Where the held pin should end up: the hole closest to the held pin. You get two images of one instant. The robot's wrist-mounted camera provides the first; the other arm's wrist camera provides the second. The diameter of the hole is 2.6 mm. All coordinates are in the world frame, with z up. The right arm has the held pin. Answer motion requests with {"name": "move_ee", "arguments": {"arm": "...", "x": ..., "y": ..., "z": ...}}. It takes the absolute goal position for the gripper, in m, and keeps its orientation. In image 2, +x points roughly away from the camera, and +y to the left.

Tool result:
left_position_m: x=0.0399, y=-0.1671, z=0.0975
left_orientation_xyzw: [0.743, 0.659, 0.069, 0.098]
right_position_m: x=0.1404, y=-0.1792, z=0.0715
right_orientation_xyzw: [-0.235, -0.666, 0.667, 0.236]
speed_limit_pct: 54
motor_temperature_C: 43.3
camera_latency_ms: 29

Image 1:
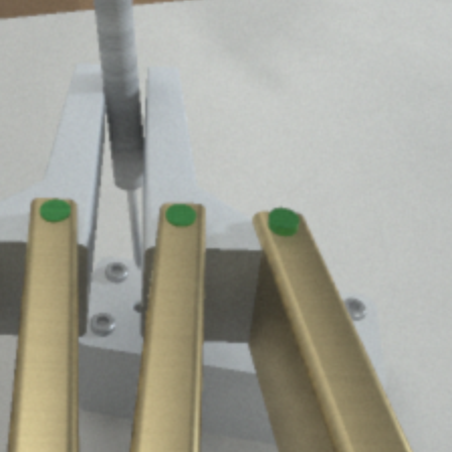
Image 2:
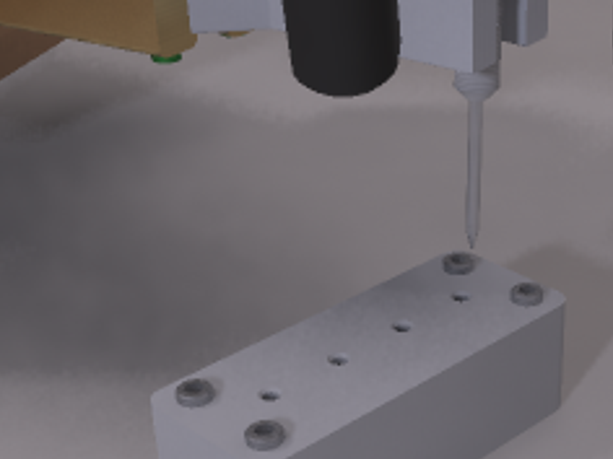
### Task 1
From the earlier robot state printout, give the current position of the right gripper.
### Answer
x=0.1404, y=-0.1792, z=0.0715
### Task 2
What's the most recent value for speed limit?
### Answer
54%
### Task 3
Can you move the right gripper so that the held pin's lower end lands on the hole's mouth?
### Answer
{"name": "move_ee", "arguments": {"arm": "right", "x": 0.1414, "y": -0.1776, "z": 0.0623}}
